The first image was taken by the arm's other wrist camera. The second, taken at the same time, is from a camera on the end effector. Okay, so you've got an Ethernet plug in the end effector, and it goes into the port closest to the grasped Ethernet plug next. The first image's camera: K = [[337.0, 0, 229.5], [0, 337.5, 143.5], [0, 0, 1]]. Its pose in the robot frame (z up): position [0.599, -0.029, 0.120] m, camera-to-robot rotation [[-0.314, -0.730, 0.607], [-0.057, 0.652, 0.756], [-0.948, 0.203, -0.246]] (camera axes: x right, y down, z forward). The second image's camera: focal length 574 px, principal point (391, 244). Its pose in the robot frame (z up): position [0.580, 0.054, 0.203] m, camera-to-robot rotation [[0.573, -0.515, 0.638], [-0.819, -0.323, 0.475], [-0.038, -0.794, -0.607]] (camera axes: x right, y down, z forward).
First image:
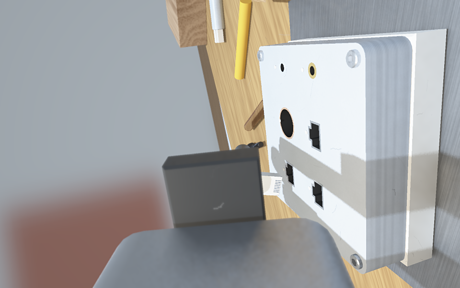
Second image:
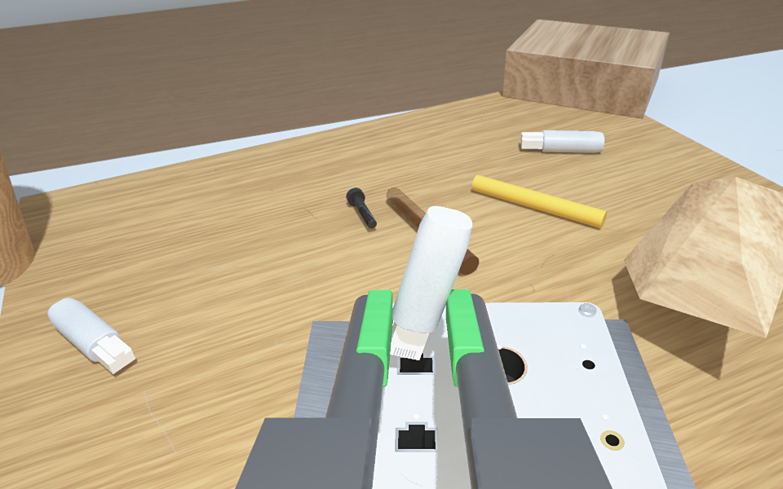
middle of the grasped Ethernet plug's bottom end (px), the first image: (278, 184)
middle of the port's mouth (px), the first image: (290, 173)
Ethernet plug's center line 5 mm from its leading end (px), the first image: (271, 183)
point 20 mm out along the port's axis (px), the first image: (259, 181)
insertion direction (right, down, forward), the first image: [0.95, -0.20, 0.25]
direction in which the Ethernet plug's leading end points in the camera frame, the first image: [0.97, 0.09, 0.23]
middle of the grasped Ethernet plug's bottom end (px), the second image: (403, 351)
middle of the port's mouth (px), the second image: (416, 365)
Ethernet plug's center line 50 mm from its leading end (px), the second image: (443, 234)
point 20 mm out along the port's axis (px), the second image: (415, 326)
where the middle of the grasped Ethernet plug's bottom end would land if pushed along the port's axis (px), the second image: (403, 366)
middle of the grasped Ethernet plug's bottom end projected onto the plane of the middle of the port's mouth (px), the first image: (291, 181)

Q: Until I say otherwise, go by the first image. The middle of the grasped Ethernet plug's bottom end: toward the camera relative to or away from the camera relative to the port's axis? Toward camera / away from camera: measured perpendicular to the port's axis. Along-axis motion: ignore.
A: away

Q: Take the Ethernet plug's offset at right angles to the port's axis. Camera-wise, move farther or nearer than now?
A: Nearer

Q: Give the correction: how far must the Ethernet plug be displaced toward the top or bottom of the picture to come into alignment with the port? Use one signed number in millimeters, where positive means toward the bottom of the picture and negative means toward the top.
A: -4 mm

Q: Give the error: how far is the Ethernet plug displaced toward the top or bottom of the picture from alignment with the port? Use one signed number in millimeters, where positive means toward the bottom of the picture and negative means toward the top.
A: +4 mm

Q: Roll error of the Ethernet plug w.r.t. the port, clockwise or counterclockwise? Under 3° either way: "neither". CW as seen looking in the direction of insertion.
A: neither

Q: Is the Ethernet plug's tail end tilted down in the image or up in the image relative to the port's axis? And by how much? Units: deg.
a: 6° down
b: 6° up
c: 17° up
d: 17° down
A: c
